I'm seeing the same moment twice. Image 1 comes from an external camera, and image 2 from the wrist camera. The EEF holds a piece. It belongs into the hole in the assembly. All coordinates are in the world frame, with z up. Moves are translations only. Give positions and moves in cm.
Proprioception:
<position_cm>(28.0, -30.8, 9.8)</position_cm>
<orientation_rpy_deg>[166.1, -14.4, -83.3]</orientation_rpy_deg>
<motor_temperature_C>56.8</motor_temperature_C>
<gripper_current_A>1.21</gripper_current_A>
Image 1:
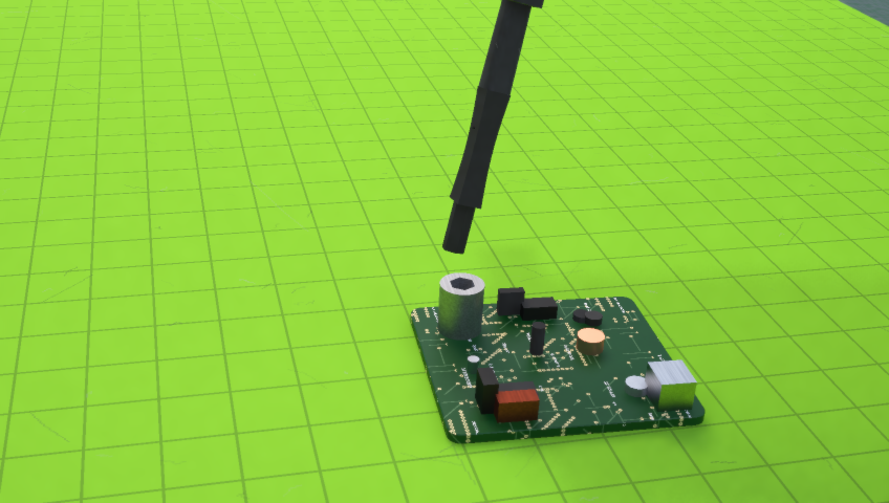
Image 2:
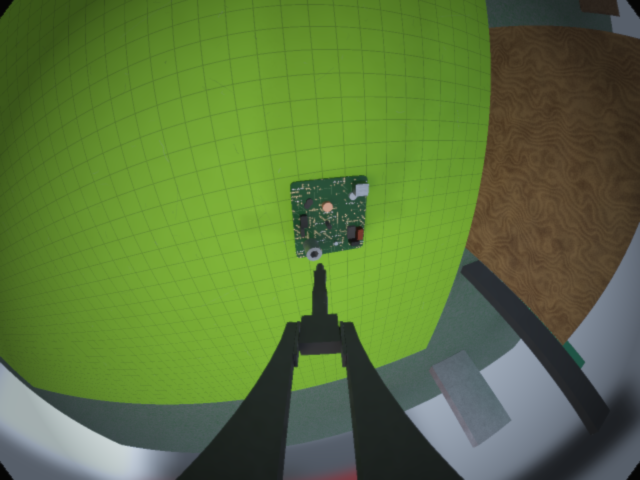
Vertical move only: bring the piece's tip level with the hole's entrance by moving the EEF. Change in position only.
(0.0, 0.0, -1.1)
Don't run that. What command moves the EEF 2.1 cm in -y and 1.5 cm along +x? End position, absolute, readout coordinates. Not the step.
(29.5, -32.9, 9.8)
